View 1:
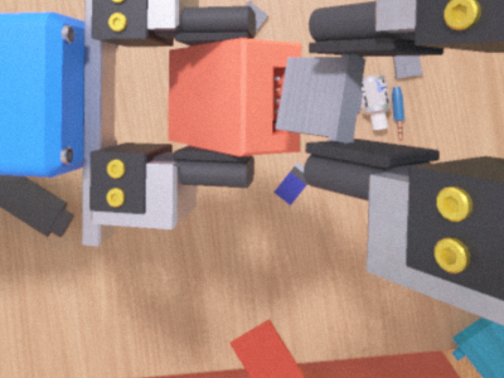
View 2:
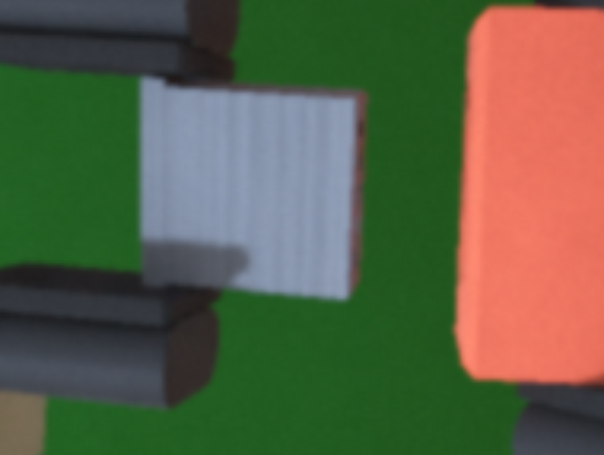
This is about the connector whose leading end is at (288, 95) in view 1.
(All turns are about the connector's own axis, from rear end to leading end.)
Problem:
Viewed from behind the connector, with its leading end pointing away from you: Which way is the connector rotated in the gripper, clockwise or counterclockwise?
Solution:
Clockwise
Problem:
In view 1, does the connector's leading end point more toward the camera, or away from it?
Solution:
Away
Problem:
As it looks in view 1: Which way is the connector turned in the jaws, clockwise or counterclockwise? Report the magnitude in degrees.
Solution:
11° clockwise
